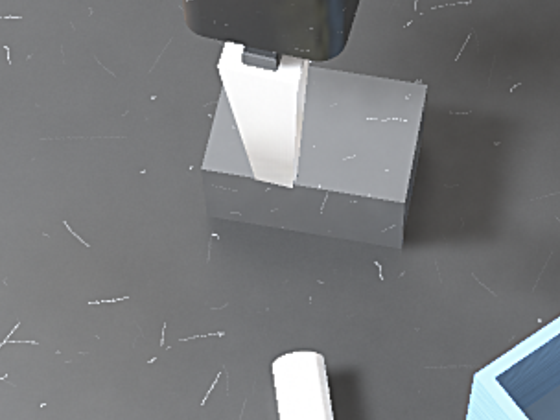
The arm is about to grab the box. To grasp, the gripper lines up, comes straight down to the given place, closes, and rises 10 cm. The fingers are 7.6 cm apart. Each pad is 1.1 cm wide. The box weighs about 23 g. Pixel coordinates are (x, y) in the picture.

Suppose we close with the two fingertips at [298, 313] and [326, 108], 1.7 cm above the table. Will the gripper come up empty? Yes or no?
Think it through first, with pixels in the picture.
Way in: a finger hits the box at [310, 82].
Answer: Yes
